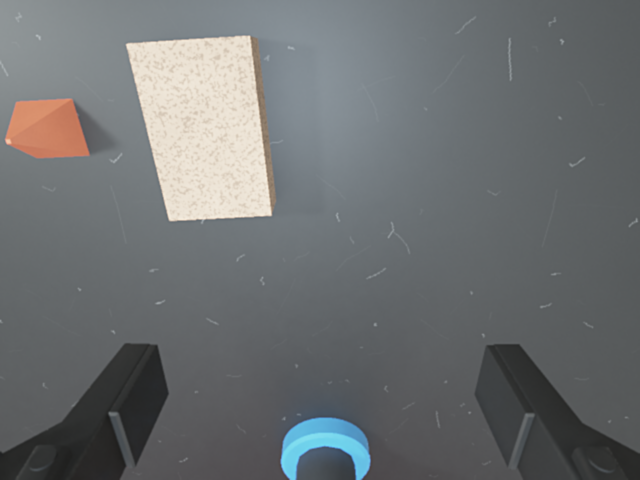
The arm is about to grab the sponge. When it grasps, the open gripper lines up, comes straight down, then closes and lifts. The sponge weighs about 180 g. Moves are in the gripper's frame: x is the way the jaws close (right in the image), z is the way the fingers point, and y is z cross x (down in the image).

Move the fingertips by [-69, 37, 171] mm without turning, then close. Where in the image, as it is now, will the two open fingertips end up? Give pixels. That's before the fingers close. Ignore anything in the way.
[165, 236] and [289, 236]

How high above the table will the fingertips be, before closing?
15 mm

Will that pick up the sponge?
No

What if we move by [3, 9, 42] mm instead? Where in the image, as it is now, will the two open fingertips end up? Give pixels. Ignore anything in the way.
[214, 309] and [444, 309]

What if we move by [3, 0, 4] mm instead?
[179, 358] and [483, 358]
